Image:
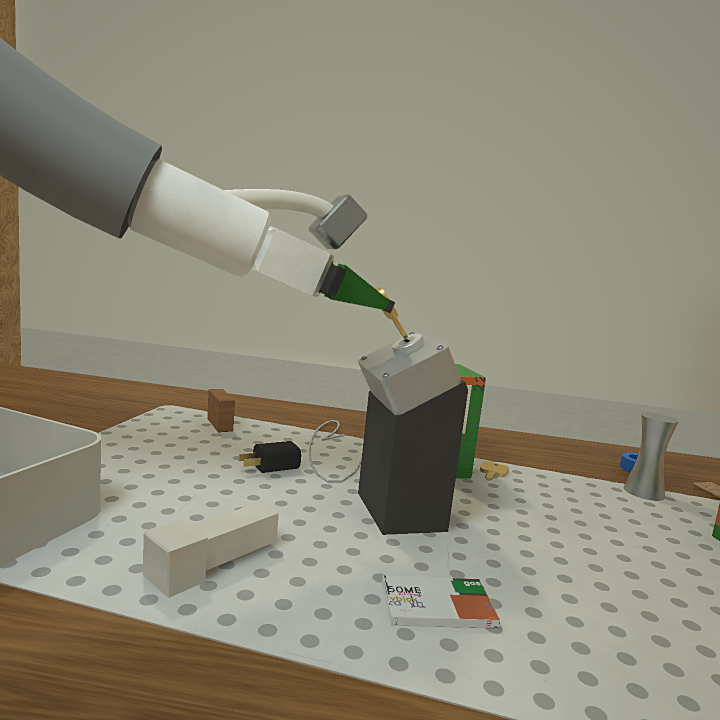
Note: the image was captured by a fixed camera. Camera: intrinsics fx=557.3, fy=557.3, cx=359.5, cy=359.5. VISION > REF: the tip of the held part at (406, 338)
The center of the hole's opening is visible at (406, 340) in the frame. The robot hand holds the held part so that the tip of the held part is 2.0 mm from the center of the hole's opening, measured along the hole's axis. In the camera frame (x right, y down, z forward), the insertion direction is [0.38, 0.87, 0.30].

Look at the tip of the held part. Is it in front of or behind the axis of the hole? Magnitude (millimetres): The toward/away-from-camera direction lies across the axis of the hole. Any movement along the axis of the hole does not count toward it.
Unclear from this view: probably between 2.0 mm in front and 9.0 mm behind. A closer look or another angle would help.

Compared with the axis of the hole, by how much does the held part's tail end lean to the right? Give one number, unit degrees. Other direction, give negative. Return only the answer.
-9.2

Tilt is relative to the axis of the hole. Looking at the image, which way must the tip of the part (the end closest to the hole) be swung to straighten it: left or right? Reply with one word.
left

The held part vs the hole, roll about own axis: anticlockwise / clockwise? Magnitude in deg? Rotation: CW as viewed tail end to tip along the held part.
Unclear from this view: somewhere between 19.0° clockwise and 29.0° anticlockwise. I'd look again from closer, or from another side.

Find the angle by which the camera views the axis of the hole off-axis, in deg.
72.4°

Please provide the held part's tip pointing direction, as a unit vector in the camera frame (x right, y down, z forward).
[0.53, 0.82, 0.22]

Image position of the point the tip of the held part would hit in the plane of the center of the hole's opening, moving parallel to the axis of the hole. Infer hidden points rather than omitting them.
(407, 340)
